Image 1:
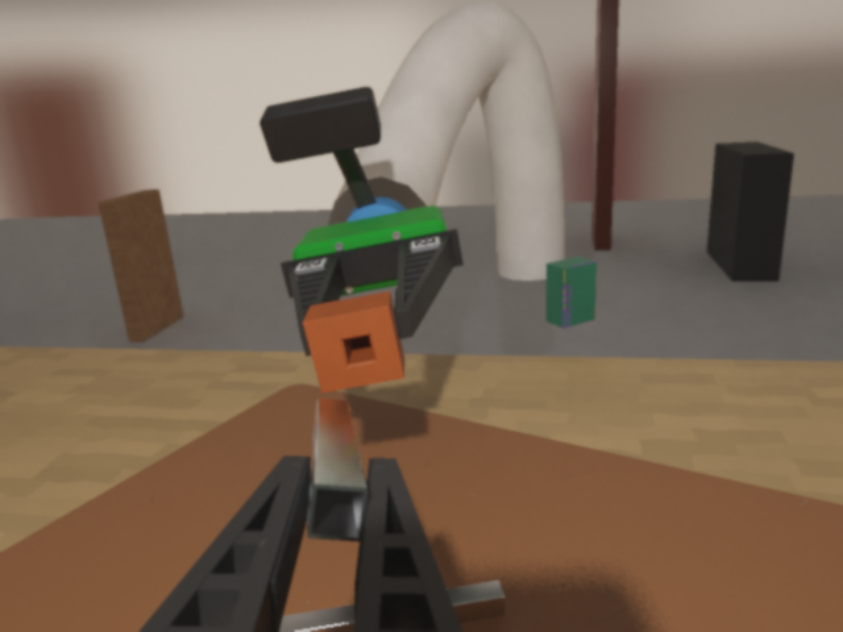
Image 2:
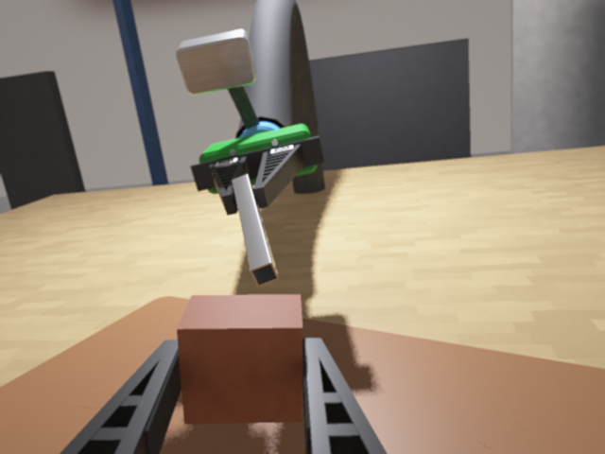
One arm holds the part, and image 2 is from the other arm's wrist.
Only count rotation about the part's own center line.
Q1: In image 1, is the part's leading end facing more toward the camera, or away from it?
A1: away
